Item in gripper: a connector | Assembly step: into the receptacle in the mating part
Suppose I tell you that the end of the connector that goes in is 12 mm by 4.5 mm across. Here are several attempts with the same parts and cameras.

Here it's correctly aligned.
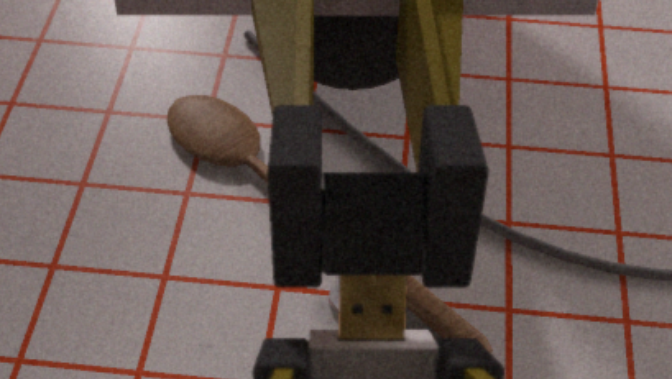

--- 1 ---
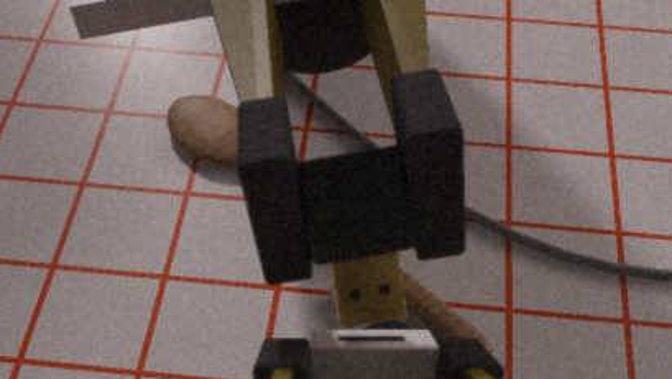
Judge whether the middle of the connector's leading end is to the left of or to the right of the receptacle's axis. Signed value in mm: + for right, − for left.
+0.2
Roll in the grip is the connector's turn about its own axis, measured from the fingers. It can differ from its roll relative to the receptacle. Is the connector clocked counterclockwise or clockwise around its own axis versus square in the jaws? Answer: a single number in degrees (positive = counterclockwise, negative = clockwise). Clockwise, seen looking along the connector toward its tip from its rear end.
+4
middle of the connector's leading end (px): [372, 320]
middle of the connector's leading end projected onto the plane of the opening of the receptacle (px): [372, 340]

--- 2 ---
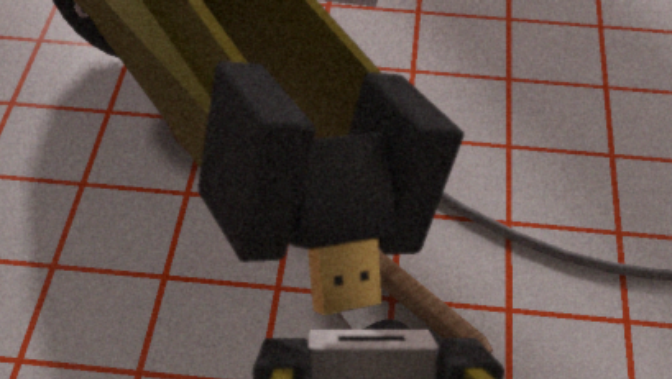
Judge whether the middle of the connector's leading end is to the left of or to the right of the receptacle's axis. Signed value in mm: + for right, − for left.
-4.4
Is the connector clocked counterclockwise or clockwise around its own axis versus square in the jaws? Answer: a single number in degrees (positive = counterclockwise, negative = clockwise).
0
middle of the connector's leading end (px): [347, 307]
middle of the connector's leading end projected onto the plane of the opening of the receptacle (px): [347, 340]

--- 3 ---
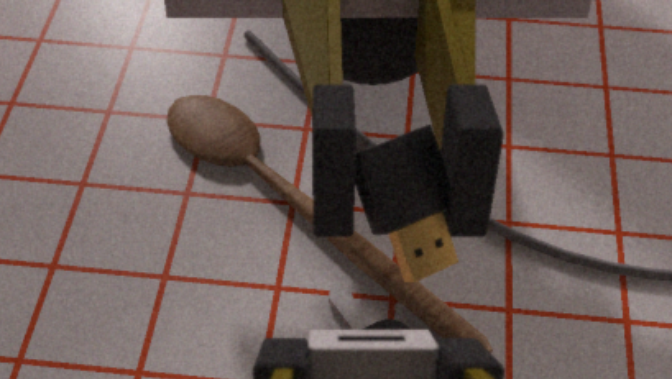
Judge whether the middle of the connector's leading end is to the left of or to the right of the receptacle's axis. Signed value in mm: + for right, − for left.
+11.7
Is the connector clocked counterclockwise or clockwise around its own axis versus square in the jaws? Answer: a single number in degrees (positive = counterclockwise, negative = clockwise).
+23
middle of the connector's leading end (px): [431, 272]
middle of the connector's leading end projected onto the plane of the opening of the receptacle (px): [430, 306]

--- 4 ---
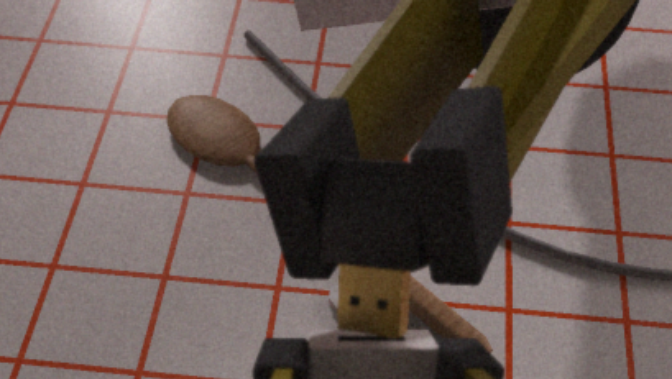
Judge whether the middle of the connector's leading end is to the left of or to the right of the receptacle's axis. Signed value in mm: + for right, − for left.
+0.1
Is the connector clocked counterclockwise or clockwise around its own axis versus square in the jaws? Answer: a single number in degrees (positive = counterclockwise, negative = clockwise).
0
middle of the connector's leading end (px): [371, 331]
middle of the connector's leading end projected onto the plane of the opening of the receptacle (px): [371, 343]

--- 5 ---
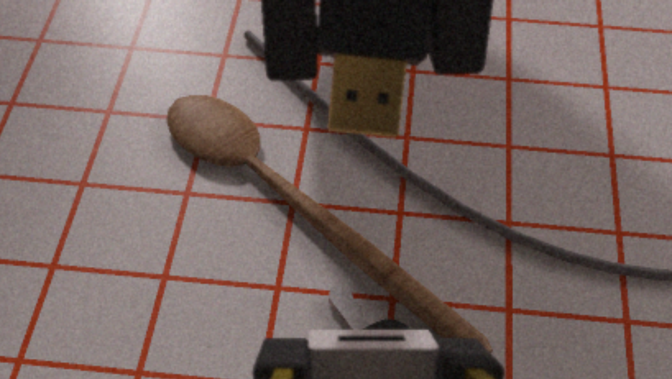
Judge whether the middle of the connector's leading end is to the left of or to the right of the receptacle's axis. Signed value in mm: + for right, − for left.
-2.1
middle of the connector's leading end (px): [362, 133]
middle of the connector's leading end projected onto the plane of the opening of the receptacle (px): [359, 337]

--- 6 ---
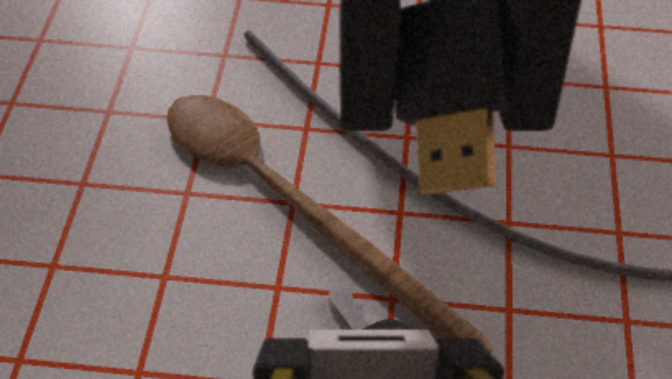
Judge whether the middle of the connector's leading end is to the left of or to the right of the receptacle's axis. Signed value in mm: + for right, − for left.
+14.2
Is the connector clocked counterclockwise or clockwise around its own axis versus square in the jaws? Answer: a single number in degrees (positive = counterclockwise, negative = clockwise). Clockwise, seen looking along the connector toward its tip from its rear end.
-28
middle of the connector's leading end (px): [457, 189]
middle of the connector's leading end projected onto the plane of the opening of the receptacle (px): [449, 345]
